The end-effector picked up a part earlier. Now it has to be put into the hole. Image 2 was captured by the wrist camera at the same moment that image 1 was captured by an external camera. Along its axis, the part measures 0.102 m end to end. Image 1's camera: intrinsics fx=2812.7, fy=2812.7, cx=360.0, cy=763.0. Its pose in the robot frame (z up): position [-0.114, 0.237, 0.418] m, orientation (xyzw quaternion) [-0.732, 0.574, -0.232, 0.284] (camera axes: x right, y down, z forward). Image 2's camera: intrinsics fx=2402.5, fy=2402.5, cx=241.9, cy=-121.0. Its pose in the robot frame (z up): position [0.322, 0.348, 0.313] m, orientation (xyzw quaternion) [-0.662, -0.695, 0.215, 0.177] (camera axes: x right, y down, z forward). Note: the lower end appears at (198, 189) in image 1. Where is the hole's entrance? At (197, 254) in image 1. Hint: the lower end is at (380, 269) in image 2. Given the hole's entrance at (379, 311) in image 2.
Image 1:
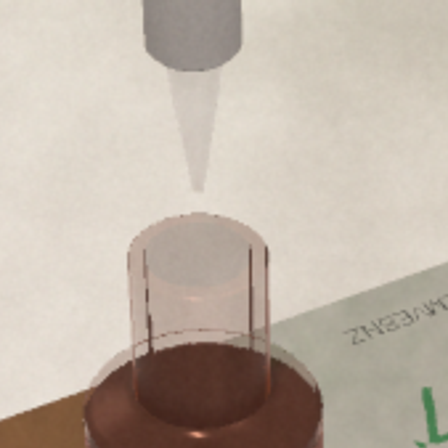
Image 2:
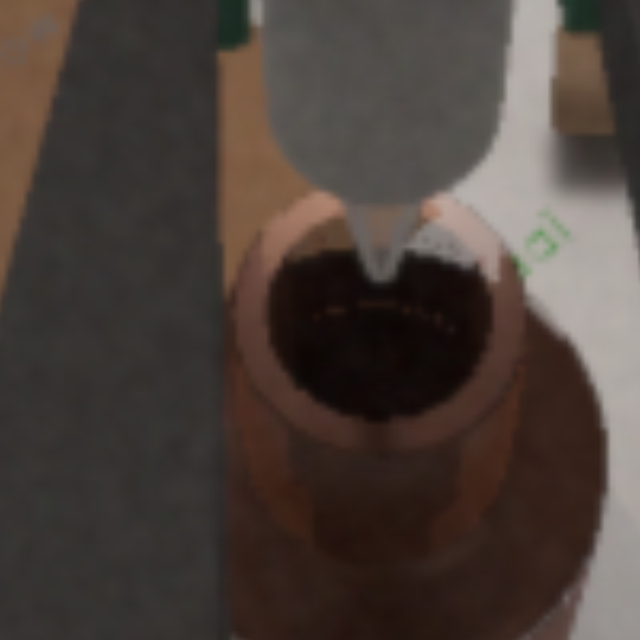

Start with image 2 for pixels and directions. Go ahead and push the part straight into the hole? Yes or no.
Yes. It's lined up and straight, so slide it straight in.
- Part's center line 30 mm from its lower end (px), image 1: (192, 28)
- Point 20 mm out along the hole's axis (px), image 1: (194, 152)
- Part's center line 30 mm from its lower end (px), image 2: (384, 80)
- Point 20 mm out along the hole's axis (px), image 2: (381, 204)
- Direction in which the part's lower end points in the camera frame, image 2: [0.04, 0.54, 0.84]
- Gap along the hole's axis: 12 mm
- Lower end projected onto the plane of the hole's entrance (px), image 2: (379, 330)
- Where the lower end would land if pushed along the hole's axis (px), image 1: (200, 249)
